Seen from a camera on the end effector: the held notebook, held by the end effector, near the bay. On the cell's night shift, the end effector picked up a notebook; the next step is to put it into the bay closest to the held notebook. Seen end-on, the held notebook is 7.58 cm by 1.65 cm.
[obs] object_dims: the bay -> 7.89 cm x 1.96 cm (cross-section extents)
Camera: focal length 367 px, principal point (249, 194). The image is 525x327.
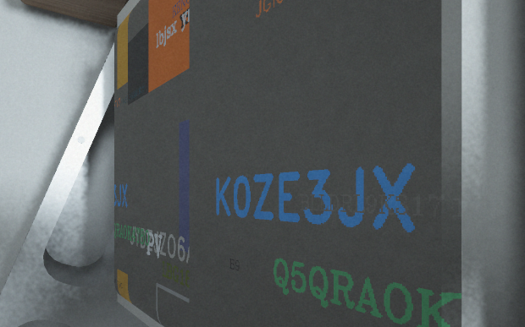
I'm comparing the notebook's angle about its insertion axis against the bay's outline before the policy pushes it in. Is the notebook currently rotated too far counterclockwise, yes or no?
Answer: Yes.

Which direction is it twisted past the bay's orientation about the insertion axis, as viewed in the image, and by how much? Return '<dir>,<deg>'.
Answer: counterclockwise,21

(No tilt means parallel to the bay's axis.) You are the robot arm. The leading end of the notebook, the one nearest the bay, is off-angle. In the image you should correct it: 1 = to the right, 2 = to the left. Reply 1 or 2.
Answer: 1

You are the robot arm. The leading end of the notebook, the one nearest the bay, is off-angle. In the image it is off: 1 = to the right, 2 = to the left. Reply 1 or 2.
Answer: 2

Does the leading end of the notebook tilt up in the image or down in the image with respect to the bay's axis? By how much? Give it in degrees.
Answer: Down, 3°

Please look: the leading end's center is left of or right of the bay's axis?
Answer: Right

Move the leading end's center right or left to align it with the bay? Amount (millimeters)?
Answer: Left, 3.1 mm

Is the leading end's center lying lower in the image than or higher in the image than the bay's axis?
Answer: Lower

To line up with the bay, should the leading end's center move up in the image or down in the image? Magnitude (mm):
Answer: Up, 1.3 mm
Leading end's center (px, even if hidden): (144, 162)
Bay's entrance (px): (124, 158)
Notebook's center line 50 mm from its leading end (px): (254, 140)
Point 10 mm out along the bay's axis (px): (130, 157)

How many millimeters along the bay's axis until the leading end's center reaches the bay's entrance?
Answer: Can't tell exactly from nearly end-on: roughly 10 to 23 mm. A look from the side would settle it.
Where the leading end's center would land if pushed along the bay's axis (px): (135, 162)
